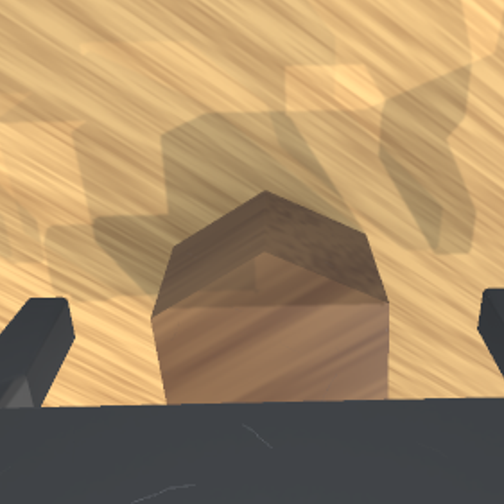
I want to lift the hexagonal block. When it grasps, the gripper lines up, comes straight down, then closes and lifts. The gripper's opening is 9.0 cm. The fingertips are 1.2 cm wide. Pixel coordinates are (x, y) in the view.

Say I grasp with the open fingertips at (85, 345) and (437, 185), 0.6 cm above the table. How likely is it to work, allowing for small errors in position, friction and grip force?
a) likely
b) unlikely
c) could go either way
c
